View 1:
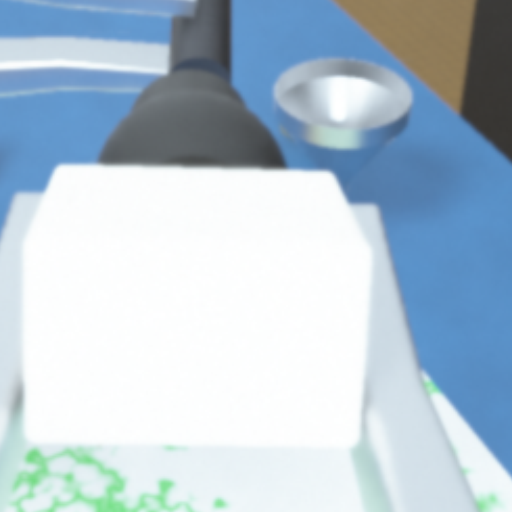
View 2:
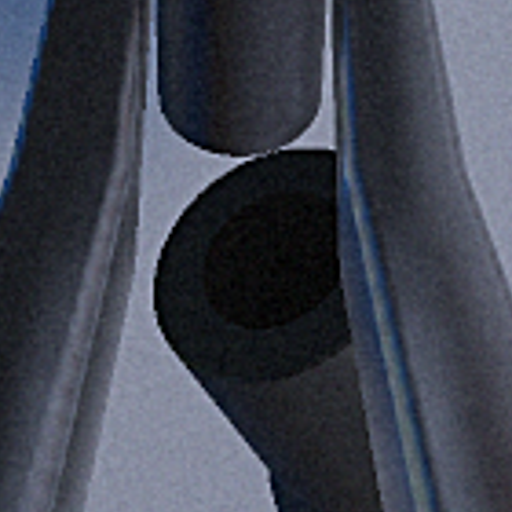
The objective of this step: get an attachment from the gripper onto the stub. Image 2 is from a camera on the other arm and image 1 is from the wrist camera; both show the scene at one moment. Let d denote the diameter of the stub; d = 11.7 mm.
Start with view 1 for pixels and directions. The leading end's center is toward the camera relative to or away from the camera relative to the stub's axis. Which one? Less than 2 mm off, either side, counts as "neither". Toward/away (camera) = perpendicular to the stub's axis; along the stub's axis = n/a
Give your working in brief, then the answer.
View 1: leading end at [189, 131], stub at [199, 85]
View 2: leading end at [274, 258], stub at [240, 90]
Let g be the gap along the axis, d the offset away from view 1's camera, and s the offset to the right in view 1
s ≈ -1.3 mm
In view 1 it looks 7.6 mm out along the axis: 0.54 g + 0.84 d = 7.6
In view 2 it looks 2.9 mm across the axis (right is positive): -1.0 d - 0.01 s = 2.9
Solving: g = 18.6 mm, d = -2.9 mm
Answer: toward
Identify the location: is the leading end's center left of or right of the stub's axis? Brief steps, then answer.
Leading end at [189, 131], stub at [199, 85]
Gap along the axis ≈ 18.6 mm
Pushed straight on, it lands at [192, 71]
Its miss has a component of 7.0 px left
Scale that way ≈ 5.61 px/mm
Offset = 7.0 / 5.61 = 1.2 mm
Answer: left
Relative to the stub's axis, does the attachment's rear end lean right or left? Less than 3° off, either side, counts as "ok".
ok
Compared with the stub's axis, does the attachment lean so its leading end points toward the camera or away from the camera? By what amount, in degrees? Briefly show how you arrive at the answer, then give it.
If it were straight, the attachment would be seen about 35° from end-on
It's seen about 12° from end-on
Its rear end leans 35 - 12 = 23° toward the camera, so its leading end points away from the camera
Answer: away, 23°
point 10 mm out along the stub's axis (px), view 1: [198, 116]
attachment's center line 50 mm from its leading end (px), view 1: [192, 215]
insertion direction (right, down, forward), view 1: [-0.01, -0.59, 0.80]
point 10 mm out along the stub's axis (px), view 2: [238, 176]
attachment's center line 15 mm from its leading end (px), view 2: [342, 355]
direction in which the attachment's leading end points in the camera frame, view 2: [-0.36, -0.67, -0.66]
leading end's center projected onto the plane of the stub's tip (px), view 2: [280, 104]
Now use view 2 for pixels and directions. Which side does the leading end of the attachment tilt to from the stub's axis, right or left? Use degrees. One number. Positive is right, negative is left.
-23
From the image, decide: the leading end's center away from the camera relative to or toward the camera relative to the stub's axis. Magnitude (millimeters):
toward, 1.2 mm
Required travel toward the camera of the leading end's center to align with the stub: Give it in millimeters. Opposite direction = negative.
-1.2
